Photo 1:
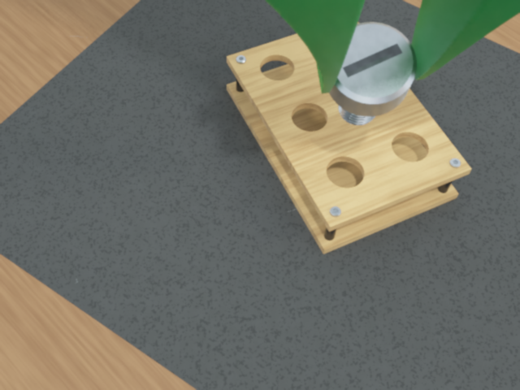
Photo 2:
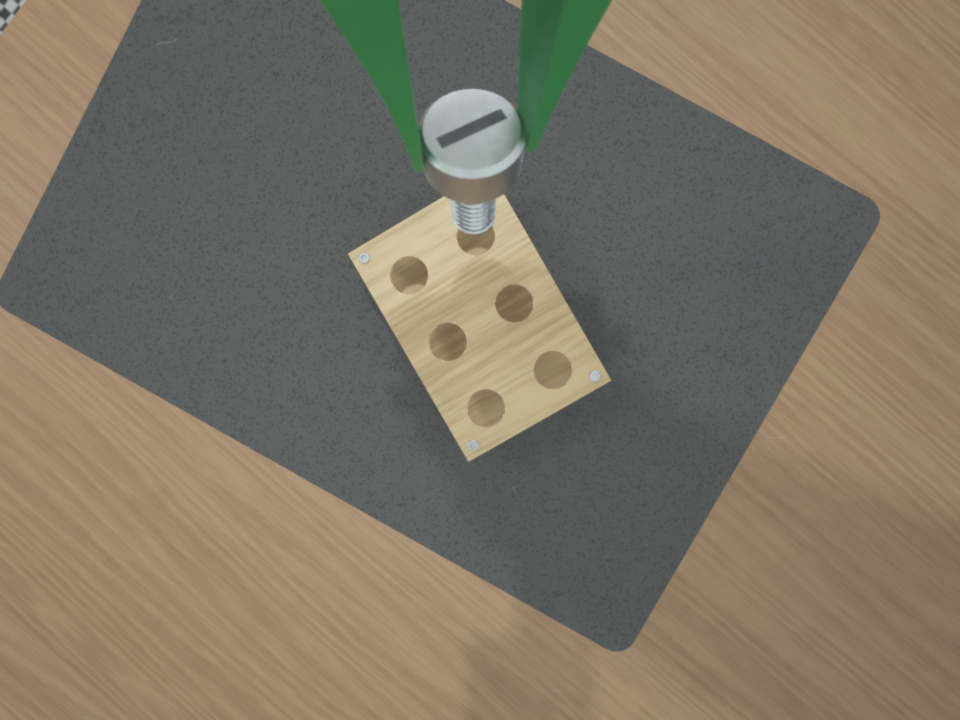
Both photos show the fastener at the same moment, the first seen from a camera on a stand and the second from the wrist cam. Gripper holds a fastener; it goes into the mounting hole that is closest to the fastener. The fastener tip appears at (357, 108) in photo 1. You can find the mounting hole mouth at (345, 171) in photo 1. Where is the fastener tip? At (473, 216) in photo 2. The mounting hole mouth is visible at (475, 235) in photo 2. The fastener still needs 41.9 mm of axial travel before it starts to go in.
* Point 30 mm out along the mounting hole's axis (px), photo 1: (355, 130)
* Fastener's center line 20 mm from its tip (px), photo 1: (364, 87)
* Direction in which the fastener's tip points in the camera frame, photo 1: [0.02, 0.25, 0.97]
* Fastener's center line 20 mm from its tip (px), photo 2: (472, 181)
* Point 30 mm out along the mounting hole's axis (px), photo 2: (472, 218)
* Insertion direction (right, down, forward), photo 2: [0.03, -0.03, 1.00]
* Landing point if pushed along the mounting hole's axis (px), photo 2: (478, 240)
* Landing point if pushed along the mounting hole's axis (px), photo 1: (343, 167)
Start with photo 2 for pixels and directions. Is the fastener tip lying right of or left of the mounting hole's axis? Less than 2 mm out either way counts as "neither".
neither
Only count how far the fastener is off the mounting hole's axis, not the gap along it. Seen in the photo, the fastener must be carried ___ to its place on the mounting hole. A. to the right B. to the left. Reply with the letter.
B
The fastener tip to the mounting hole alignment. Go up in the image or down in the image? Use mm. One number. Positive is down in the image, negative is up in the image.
-2.1
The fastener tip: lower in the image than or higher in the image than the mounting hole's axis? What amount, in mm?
2.1 mm lower
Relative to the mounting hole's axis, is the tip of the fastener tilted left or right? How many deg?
2° left
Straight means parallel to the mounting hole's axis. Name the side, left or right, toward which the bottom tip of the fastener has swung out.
left
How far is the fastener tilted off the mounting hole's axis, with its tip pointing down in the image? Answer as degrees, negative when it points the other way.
18
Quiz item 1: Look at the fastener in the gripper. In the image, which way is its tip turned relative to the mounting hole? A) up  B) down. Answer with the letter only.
B
